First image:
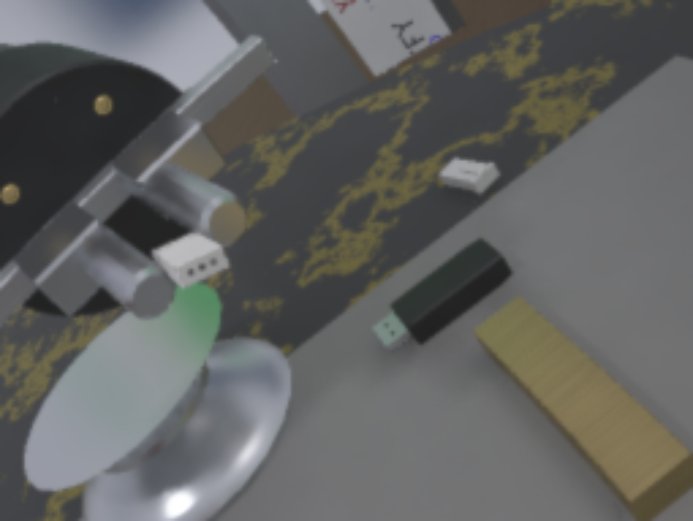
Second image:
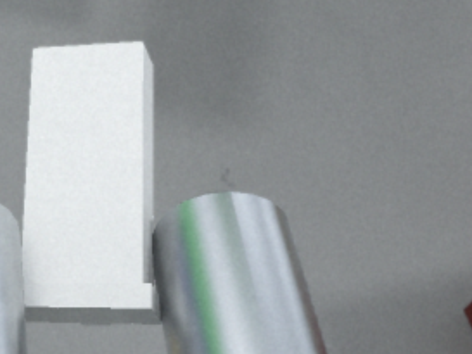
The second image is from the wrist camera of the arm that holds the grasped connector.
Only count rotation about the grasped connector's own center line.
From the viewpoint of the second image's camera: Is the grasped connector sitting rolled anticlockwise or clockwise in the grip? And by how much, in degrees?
Anticlockwise, 19°
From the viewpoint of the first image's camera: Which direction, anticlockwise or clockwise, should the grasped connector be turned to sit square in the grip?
Anticlockwise
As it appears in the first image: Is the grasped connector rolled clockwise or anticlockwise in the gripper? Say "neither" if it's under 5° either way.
Clockwise
